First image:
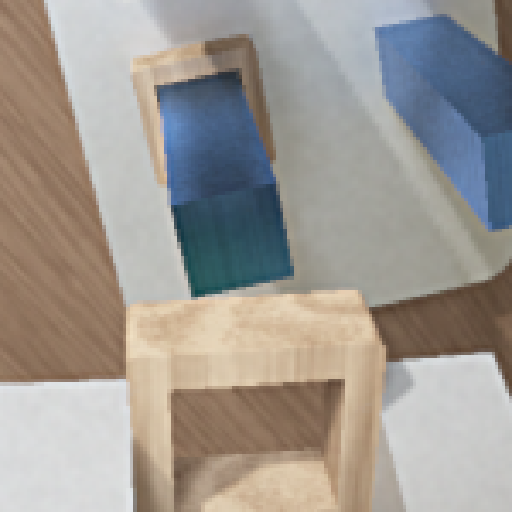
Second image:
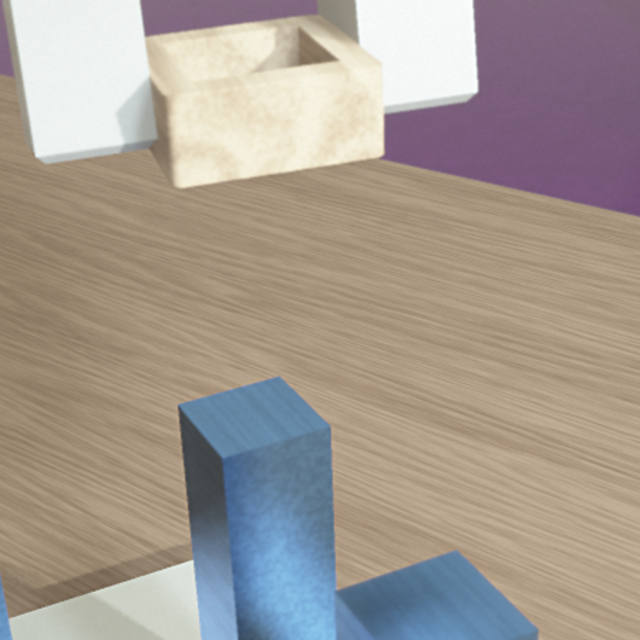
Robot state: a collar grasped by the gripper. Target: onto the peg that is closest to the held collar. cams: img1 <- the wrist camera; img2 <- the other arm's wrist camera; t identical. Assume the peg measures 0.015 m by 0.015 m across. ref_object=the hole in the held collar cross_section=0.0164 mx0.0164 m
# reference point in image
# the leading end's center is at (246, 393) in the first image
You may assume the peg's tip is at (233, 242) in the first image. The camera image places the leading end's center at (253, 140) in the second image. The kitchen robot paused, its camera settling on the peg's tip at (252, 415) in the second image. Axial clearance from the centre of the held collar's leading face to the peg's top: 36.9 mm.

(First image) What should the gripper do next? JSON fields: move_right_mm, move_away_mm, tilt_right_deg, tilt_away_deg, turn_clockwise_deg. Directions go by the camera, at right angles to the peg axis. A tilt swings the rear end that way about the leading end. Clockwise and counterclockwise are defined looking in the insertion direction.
{"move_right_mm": 2.1, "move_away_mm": 0.7, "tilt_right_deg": 0, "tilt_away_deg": 0, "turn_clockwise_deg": -10}
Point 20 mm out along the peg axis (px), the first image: (249, 314)
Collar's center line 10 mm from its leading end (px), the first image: (256, 452)
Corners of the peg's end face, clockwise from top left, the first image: (169, 205), (277, 182), (294, 276), (191, 298)
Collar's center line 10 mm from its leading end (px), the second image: (248, 54)
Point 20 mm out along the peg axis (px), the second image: (242, 274)
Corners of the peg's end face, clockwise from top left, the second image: (177, 404), (279, 375), (330, 426), (222, 458)
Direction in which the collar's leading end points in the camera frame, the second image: [0.07, 0.87, 0.49]
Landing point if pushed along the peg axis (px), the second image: (269, 413)
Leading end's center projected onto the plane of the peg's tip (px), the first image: (217, 240)

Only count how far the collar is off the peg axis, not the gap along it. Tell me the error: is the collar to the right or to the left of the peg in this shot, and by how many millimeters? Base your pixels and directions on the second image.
To the right, 2 millimeters

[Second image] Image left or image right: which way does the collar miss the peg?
Image right
